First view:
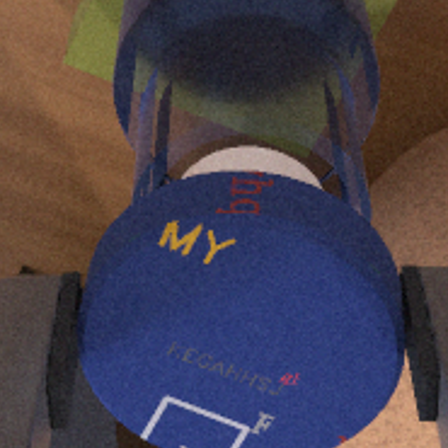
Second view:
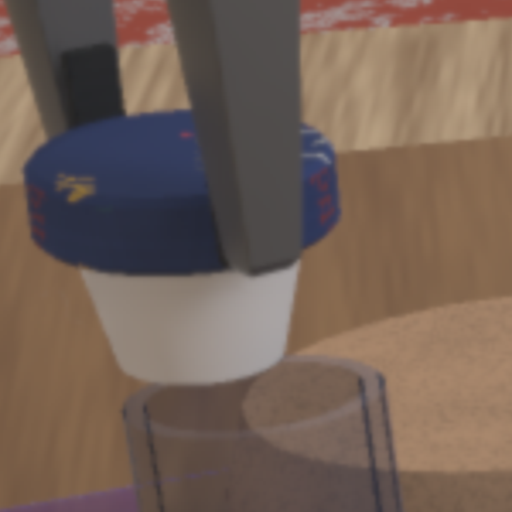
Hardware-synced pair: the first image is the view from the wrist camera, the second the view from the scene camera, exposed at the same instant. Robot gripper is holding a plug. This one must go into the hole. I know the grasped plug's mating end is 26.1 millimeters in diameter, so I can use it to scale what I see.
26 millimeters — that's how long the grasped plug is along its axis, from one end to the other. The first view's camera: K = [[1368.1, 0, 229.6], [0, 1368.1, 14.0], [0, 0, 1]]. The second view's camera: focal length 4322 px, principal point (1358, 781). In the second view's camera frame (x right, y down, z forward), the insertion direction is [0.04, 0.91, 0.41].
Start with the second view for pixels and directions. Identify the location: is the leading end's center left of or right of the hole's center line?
left
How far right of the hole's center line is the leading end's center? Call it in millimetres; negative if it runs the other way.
-5.5
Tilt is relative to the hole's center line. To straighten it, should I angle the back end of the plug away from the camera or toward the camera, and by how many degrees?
Away from the camera, 3 degrees
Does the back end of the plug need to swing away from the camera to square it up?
Yes
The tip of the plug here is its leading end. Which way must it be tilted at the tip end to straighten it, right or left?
right
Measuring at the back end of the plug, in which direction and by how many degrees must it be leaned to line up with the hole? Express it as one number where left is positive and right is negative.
+2°
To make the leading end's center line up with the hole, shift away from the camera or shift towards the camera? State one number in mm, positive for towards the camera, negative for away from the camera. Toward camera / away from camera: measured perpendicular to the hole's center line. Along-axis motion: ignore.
-2.5
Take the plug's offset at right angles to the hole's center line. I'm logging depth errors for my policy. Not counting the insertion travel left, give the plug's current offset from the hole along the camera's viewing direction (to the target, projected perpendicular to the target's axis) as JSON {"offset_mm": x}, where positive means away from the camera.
{"offset_mm": -2.5}
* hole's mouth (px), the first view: (250, 220)
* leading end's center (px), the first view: (249, 211)
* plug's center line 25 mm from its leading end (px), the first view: (240, 346)
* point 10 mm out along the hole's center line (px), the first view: (252, 266)
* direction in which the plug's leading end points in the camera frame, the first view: [0.06, -0.47, 0.88]
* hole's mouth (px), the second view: (254, 395)
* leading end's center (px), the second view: (201, 356)
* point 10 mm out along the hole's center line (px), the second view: (242, 319)
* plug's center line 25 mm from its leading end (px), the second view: (180, 161)
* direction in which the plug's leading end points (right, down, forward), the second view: [-0.01, 0.90, 0.44]
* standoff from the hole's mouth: 6.7 mm
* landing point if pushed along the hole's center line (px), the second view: (210, 407)
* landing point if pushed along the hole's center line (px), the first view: (248, 182)
